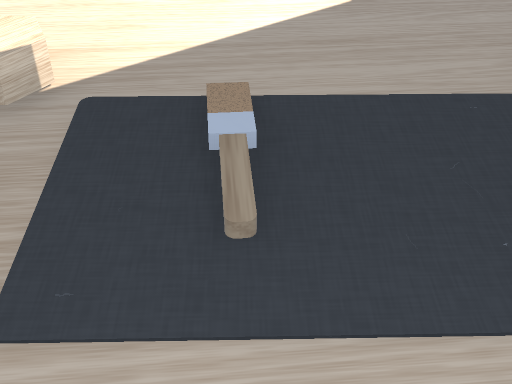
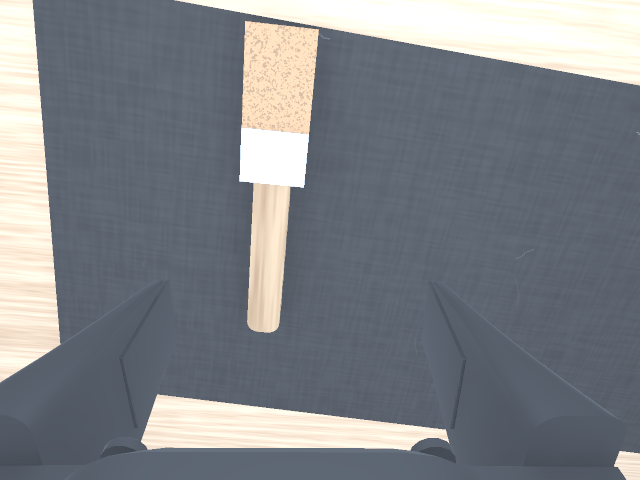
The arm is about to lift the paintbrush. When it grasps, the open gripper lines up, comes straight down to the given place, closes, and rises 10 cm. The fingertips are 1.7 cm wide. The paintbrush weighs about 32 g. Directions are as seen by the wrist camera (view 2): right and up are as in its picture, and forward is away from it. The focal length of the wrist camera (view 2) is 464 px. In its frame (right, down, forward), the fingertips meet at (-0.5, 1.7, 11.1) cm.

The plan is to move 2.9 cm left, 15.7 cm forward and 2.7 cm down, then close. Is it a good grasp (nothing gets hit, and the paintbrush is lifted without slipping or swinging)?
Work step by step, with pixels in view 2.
Open fingertips: (209, 315) and (313, 316)
Their height above the table: 0.5 cm
Way in: clear.
The fingers overlap it by 0.7 cm from their tips.
Width at the pads: 1.8 cm
Once gripped, the pads press on it head-on.
Weight: about 32 g
Center of mass: (273, 180), 8.2 cm horizontally from the middle of where it's gripped
The pads can hold that.
Answer: Yes.
